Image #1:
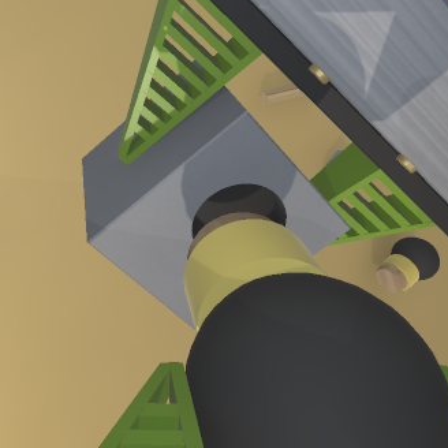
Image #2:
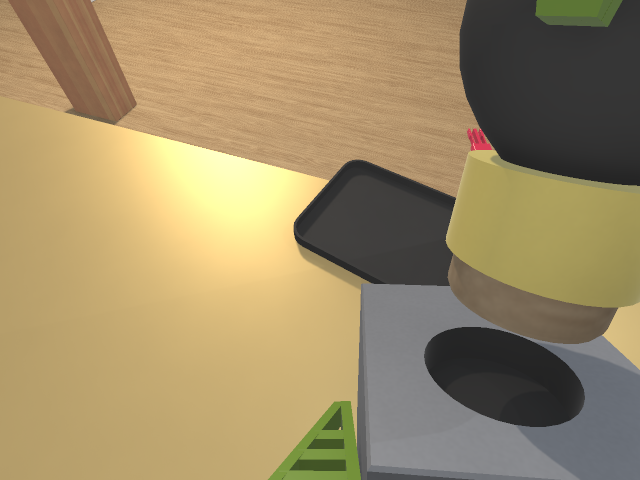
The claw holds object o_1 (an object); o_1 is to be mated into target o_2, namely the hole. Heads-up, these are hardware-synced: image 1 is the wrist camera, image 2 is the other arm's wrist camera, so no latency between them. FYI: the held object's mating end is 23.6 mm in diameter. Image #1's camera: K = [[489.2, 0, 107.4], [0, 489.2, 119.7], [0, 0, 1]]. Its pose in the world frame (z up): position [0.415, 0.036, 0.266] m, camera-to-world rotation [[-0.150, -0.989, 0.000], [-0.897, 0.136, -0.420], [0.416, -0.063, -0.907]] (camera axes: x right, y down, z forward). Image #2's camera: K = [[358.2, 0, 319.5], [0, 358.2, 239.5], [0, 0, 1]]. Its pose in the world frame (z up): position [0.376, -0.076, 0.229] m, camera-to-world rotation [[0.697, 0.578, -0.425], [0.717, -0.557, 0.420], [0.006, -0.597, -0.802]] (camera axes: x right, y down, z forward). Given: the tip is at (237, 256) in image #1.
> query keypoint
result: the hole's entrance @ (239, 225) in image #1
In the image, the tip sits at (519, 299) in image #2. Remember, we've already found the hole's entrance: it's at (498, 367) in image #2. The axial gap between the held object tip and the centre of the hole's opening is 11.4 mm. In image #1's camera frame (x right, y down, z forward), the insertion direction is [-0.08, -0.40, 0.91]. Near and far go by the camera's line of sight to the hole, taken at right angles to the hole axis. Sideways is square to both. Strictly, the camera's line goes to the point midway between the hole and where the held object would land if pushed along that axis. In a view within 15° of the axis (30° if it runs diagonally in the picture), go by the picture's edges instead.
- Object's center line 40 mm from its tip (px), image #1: (310, 404)
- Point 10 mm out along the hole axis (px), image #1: (253, 251)
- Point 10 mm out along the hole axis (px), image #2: (508, 316)
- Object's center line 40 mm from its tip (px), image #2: (624, 21)
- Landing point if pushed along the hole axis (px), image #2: (507, 356)
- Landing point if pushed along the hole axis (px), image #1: (222, 226)

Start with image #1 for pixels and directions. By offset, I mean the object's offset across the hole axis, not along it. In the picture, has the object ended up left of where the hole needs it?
Yes

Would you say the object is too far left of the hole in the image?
Yes

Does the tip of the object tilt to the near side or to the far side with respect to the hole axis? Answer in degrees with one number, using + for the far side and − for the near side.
7

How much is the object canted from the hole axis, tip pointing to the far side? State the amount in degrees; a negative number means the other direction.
7
